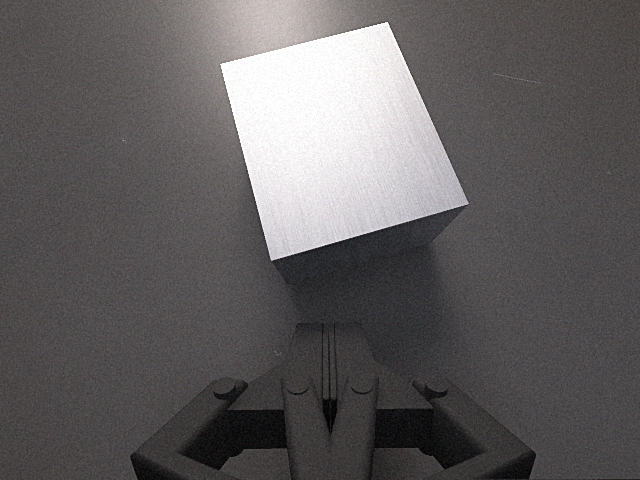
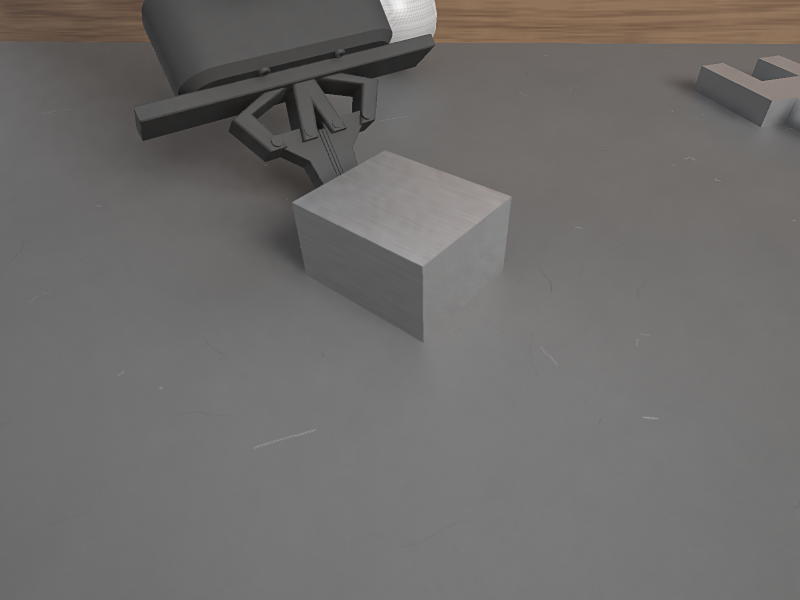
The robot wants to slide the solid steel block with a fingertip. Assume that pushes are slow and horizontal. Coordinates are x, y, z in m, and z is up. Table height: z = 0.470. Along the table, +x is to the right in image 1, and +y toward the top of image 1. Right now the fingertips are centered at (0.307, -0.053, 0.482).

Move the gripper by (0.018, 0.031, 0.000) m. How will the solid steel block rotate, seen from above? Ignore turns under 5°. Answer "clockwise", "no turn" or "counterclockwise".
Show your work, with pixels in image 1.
The push goes from (328, 339) to (388, 230).
In image 1, it goes mostly up.
The center of mass is at (334, 160). Projected to the push's height, it's at (334, 167).
The push's line passes right of the center of mass.
Pushing up, right of the center of mass, turns it counterclockwise.
Answer: counterclockwise
